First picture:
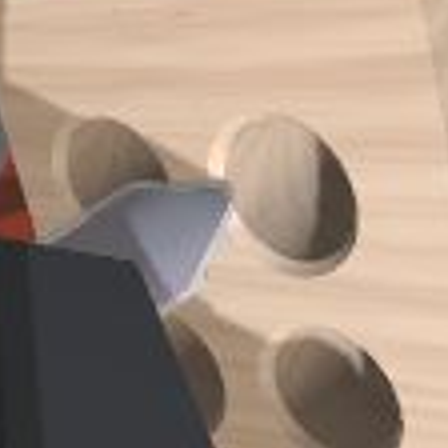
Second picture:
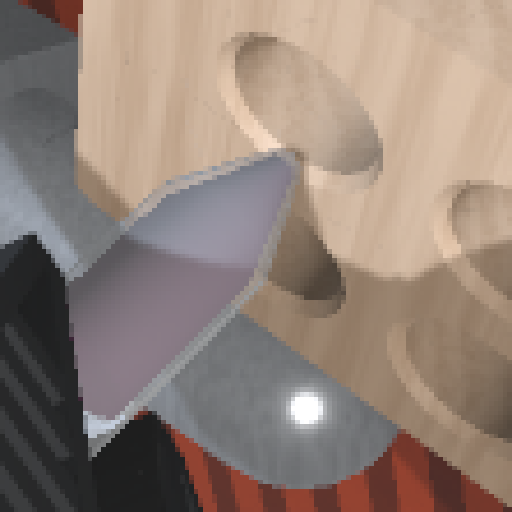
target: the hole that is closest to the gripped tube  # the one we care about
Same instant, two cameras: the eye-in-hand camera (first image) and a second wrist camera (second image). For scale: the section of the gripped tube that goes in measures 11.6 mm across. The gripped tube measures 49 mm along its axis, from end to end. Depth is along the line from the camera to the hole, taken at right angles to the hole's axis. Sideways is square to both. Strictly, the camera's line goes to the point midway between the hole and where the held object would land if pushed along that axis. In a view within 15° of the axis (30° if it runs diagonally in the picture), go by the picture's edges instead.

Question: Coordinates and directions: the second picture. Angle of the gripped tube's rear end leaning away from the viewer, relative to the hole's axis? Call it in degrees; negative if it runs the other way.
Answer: -2
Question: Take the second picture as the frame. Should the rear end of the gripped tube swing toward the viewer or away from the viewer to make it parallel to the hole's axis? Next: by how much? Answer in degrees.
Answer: Away, 2°
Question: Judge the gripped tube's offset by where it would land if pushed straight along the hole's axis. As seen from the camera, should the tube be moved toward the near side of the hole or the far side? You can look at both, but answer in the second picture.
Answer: near
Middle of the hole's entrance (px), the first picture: (280, 196)
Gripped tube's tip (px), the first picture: (223, 196)
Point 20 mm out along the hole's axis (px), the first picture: (141, 294)
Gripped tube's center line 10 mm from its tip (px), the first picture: (160, 238)
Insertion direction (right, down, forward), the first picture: [0.68, -0.47, 0.55]
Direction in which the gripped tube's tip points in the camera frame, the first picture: [0.66, -0.45, 0.60]
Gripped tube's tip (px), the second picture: (287, 161)
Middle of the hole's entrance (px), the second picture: (296, 114)
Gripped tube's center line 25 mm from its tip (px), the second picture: (94, 348)
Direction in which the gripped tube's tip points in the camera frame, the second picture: [0.68, -0.54, 0.51]
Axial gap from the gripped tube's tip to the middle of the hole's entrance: 0.2 mm
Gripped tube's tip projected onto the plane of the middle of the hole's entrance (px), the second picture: (289, 159)
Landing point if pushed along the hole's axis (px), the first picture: (225, 195)
